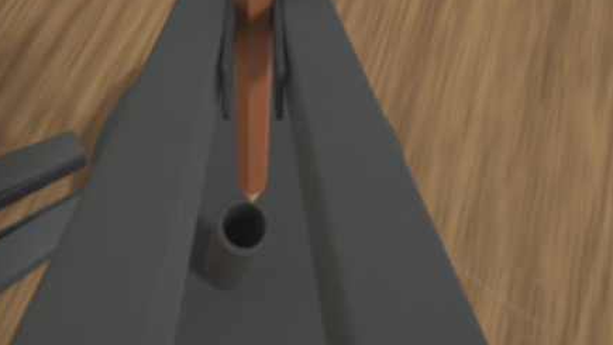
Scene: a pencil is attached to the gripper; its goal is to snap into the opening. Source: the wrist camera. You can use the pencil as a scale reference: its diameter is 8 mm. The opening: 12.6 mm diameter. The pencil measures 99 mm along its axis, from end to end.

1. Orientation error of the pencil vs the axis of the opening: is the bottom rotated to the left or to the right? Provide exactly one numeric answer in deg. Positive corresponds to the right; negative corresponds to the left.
6

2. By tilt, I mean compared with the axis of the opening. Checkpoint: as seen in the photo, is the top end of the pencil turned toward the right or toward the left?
left

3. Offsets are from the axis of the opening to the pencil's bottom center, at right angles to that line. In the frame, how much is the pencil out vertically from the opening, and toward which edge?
3 mm, toward the top edge

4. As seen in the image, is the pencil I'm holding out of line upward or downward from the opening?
upward

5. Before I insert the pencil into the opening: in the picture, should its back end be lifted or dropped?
Dropped

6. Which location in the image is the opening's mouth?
(244, 225)

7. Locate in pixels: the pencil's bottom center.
(251, 200)

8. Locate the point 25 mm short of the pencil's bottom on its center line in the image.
(252, 152)

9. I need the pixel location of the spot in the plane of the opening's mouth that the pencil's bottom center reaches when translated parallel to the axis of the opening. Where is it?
(245, 214)

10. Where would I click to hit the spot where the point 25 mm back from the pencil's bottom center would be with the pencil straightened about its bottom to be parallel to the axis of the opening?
(263, 173)
